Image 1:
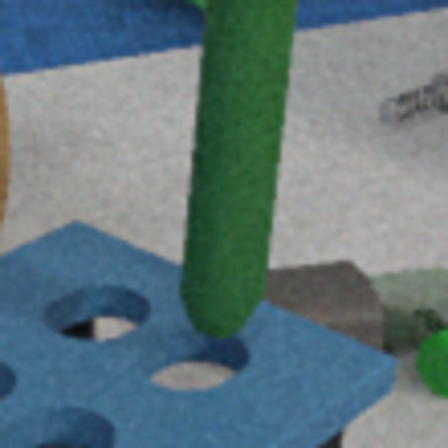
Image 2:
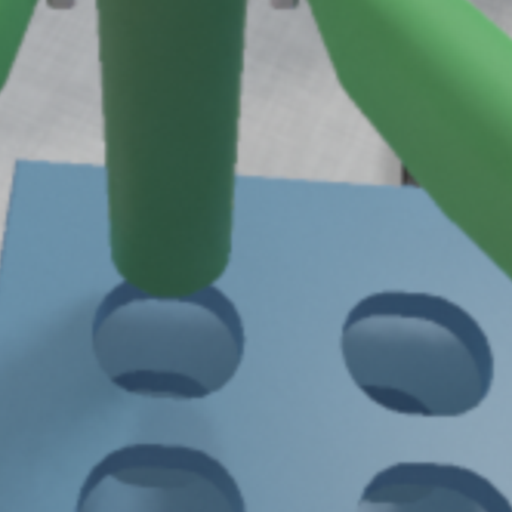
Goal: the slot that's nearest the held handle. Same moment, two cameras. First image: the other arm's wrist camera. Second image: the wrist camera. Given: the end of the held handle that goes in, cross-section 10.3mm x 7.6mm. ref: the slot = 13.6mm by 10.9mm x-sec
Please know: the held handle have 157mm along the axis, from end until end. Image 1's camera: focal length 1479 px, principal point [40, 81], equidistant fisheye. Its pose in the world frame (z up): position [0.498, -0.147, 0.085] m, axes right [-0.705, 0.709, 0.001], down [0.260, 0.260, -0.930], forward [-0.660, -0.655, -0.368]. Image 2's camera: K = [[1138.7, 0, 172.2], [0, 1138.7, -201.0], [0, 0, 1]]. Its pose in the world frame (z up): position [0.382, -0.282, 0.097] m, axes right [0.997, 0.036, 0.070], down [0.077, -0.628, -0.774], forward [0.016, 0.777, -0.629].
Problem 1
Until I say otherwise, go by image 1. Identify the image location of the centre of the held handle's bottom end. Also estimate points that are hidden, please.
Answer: [218, 325]
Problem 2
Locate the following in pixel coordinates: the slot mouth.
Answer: [193, 358]
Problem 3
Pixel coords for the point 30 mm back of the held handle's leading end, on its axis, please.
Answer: [245, 63]
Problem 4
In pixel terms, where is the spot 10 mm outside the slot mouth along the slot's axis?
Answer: [198, 280]
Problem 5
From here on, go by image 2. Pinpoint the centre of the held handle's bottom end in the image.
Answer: [170, 271]
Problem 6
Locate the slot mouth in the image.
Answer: [168, 334]
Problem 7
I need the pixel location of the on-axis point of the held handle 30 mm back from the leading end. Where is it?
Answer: [171, 54]
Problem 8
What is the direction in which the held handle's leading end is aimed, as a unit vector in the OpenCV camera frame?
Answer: [0.00, 0.78, 0.63]
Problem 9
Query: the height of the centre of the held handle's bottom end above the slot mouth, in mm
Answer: 5.3 mm
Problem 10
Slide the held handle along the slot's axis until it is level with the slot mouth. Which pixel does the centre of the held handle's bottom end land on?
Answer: [166, 302]
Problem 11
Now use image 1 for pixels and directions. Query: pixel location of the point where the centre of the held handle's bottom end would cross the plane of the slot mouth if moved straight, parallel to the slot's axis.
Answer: [215, 366]
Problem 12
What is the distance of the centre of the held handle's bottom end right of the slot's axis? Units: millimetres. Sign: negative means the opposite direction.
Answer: +2.5
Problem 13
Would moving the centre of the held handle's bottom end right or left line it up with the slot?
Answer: left
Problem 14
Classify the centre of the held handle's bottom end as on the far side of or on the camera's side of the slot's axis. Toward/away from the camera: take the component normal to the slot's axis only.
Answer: camera's side
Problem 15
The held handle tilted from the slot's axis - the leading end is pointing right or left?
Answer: left
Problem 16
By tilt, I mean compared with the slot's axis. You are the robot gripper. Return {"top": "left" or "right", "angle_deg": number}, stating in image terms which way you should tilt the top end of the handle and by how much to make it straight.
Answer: {"top": "left", "angle_deg": 2}
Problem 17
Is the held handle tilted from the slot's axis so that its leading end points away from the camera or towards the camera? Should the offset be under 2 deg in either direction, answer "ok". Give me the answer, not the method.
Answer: towards
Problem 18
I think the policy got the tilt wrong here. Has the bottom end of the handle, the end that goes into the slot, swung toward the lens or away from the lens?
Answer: toward
